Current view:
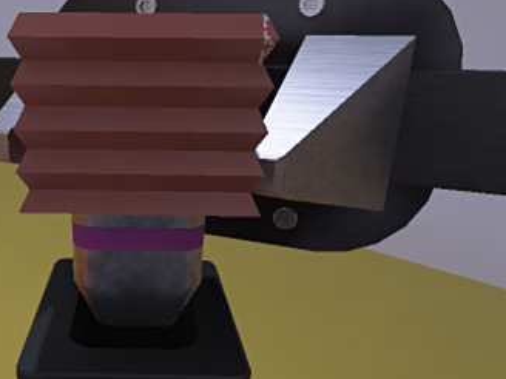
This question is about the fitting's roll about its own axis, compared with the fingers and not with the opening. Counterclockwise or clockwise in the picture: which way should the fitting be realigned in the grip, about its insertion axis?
clockwise
